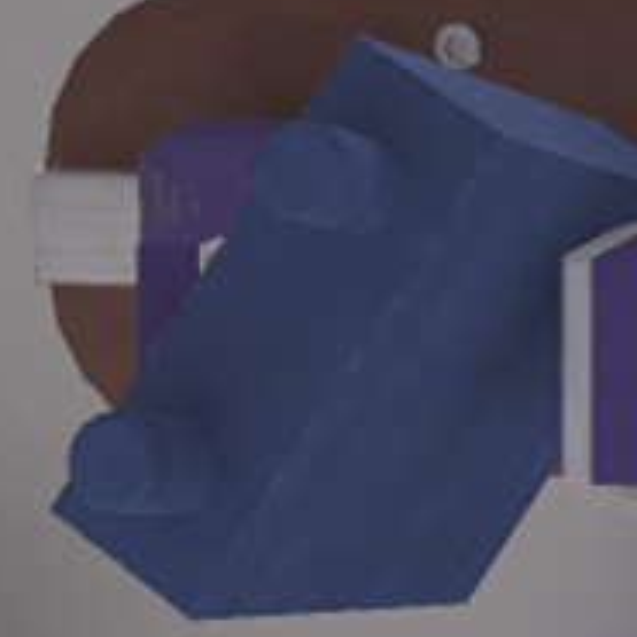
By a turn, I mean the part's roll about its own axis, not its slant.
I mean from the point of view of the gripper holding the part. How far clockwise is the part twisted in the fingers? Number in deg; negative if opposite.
-32

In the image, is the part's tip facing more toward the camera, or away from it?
Toward

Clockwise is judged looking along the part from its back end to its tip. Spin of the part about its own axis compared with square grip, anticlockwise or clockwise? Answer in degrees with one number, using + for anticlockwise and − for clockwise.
32

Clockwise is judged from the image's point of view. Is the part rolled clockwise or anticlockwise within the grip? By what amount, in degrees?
32° clockwise

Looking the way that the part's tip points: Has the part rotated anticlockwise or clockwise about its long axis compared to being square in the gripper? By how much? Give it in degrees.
32° anticlockwise
